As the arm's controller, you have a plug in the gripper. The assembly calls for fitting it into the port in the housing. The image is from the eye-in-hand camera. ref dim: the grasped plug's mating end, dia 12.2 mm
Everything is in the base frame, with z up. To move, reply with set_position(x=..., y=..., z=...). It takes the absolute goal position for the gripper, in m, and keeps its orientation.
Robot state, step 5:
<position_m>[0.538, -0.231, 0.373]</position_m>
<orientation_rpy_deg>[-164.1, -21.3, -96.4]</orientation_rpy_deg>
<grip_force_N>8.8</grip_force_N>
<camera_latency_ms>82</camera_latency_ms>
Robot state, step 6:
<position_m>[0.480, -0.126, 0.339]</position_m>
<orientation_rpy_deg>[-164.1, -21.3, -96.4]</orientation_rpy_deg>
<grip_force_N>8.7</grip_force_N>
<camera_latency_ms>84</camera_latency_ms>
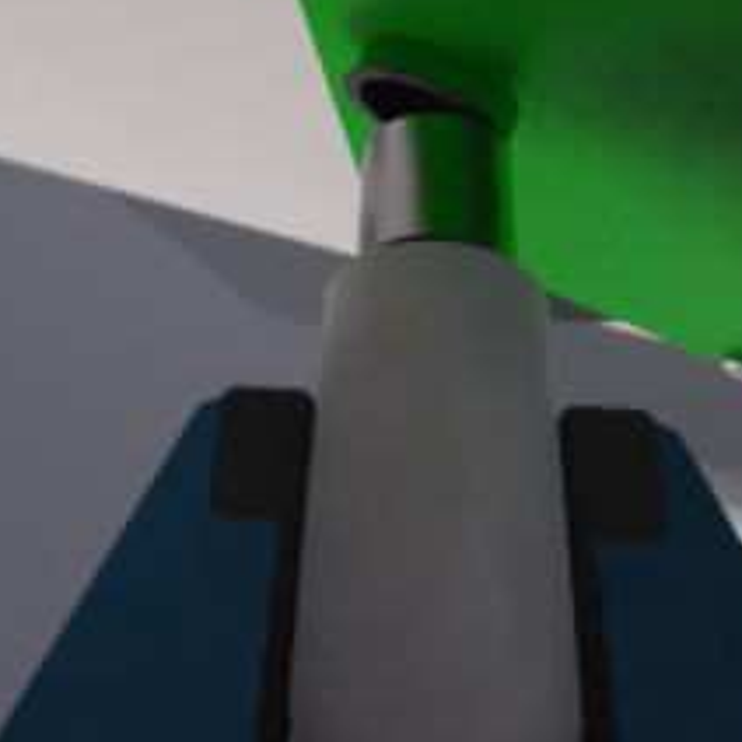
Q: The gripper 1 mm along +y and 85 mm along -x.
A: set_position(x=0.395, y=-0.125, z=0.339)
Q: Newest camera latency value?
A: 84 ms
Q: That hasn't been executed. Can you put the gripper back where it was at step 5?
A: set_position(x=0.538, y=-0.231, z=0.373)
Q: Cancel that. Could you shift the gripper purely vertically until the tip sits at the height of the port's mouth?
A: set_position(x=0.480, y=-0.126, z=0.337)
